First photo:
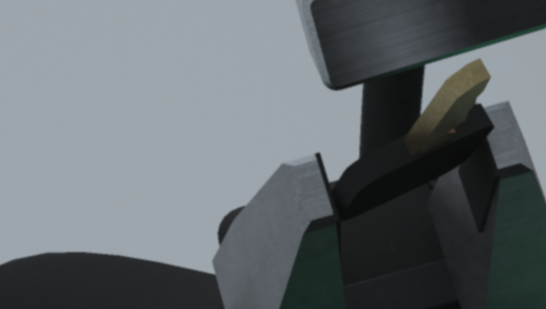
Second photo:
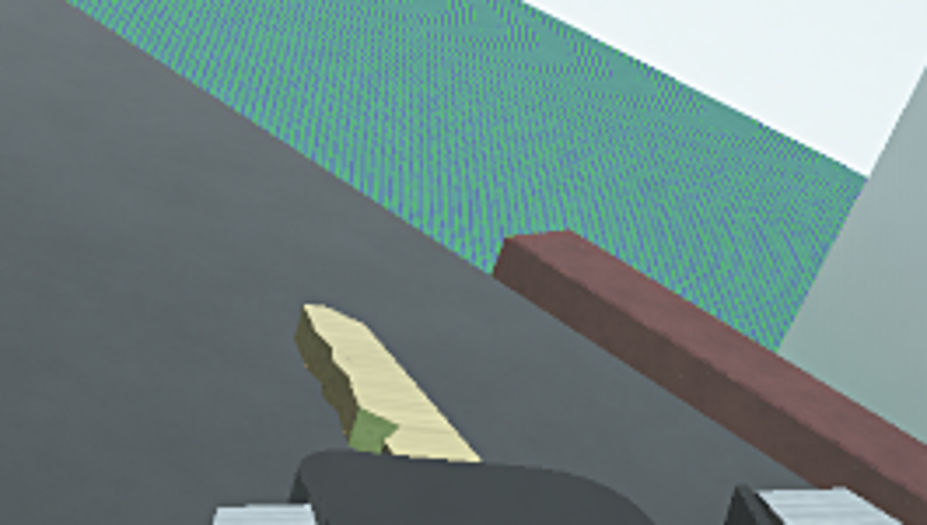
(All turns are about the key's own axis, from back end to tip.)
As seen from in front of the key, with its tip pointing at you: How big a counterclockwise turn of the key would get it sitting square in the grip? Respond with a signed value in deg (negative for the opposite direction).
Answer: -12
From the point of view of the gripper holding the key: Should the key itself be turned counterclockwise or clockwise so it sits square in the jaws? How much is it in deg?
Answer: 12° counterclockwise
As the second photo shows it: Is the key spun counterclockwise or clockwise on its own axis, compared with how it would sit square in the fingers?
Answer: Clockwise
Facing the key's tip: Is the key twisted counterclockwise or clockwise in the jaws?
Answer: Counterclockwise
